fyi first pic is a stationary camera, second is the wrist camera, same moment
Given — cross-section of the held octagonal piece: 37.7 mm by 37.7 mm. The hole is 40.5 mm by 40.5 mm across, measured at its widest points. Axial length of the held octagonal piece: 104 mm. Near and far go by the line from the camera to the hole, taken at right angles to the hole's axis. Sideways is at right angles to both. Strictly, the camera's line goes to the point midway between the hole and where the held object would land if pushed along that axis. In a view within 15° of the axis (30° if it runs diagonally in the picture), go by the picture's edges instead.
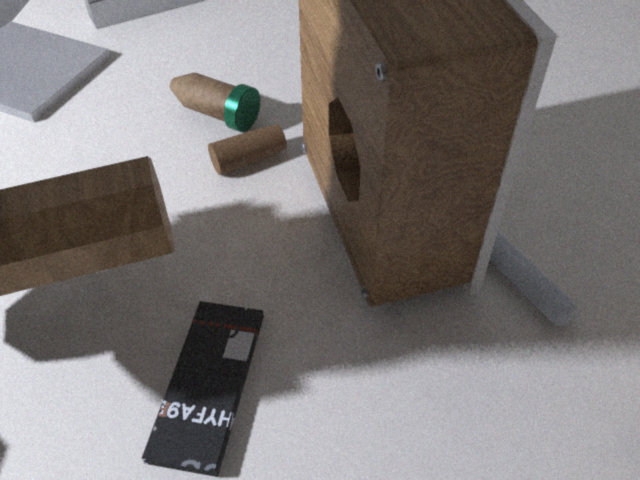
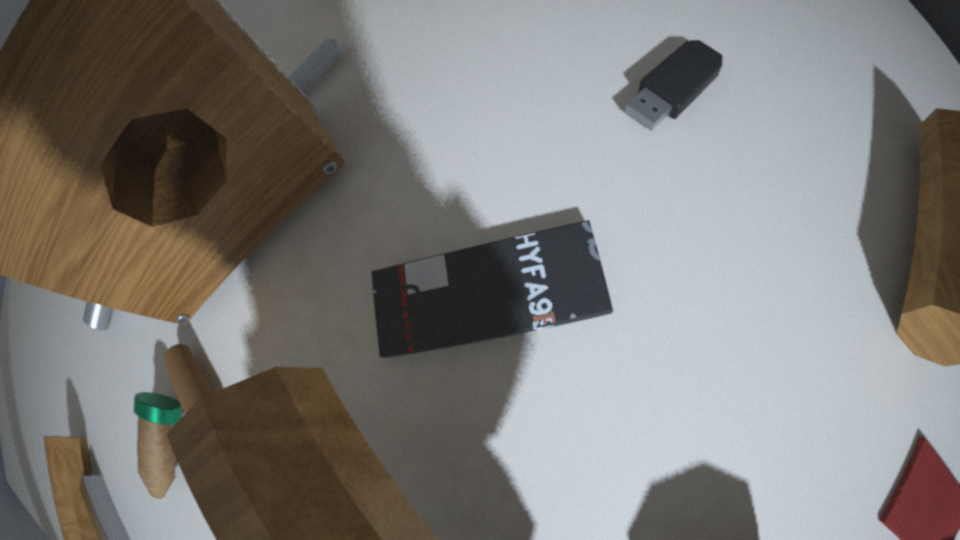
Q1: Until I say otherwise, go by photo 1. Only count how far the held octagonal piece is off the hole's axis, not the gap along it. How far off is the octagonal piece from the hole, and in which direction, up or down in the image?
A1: 6.3 mm down
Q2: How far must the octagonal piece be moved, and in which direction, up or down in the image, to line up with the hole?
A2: 6.3 mm up
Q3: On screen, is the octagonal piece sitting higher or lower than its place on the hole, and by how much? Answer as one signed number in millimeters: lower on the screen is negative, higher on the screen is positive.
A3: -6.3 mm
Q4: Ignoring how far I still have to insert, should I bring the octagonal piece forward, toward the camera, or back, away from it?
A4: I should bring it forward.
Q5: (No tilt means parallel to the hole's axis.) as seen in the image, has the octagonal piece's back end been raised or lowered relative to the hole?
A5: it's been lowered.
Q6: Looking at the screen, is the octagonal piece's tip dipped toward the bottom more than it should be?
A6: No
